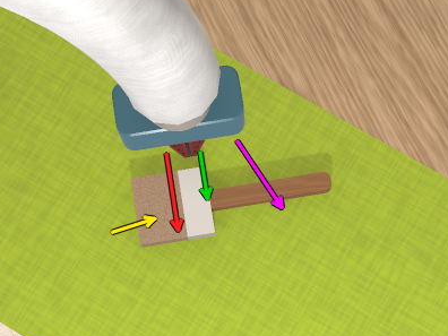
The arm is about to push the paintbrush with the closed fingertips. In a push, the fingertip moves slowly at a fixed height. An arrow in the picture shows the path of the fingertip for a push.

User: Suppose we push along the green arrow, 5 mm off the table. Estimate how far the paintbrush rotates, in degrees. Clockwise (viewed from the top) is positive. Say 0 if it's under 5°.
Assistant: 0
